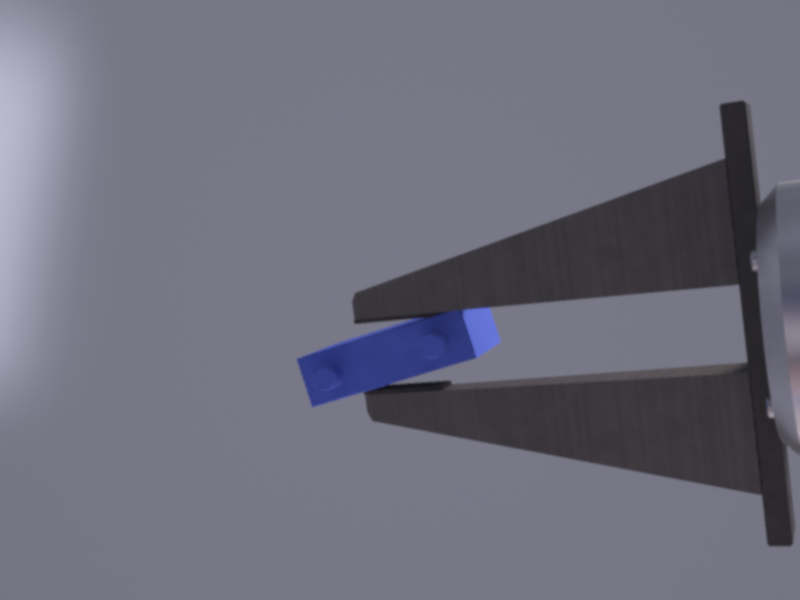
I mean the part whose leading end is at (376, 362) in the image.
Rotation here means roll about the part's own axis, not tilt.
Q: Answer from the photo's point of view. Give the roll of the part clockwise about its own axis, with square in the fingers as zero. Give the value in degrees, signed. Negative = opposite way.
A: -11
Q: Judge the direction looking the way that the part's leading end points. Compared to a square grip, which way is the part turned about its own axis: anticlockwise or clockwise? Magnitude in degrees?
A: 11° clockwise
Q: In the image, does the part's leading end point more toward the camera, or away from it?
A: Toward
